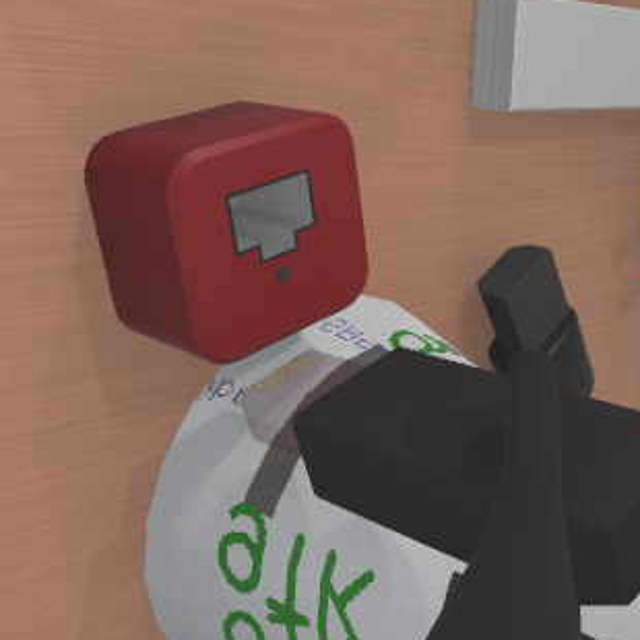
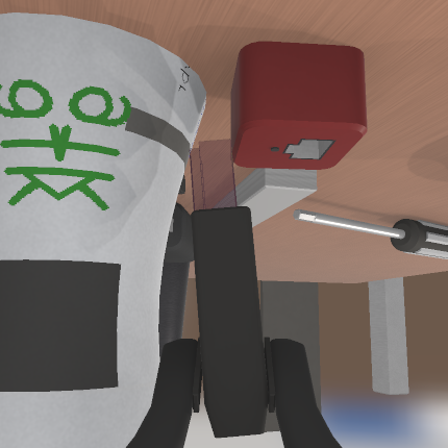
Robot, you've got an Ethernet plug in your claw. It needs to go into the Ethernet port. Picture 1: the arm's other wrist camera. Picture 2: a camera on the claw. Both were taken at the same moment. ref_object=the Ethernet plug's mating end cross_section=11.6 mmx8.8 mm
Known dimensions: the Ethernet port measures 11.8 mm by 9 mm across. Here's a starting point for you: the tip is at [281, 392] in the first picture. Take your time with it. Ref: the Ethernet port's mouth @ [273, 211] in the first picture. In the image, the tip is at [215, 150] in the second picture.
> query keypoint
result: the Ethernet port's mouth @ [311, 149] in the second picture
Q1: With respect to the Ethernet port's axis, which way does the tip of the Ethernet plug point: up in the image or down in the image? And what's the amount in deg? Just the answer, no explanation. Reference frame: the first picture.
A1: down, 2°
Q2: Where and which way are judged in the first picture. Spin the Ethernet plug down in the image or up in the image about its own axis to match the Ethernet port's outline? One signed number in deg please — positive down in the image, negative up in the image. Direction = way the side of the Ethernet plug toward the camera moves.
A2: -6
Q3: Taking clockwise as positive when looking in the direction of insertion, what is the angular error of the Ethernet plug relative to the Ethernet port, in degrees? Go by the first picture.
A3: -6°
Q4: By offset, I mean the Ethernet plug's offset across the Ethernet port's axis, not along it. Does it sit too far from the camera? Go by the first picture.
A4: Yes.
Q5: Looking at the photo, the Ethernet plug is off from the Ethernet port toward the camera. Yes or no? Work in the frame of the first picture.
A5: No
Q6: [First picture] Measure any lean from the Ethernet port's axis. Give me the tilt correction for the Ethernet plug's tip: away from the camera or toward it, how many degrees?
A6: Toward the camera, 5°
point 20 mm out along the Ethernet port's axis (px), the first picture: [388, 239]
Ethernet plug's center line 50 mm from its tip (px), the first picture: [598, 502]
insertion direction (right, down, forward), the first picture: [-0.81, -0.19, 0.56]
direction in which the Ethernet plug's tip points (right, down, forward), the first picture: [-0.77, -0.13, 0.62]
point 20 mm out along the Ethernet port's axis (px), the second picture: [313, 235]
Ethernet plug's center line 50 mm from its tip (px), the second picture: [236, 392]
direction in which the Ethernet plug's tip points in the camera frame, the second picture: [-0.09, -0.98, 0.19]
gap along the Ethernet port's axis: 2.9 mm
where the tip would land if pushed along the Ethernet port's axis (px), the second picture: [215, 137]
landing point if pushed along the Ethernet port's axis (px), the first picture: [266, 386]
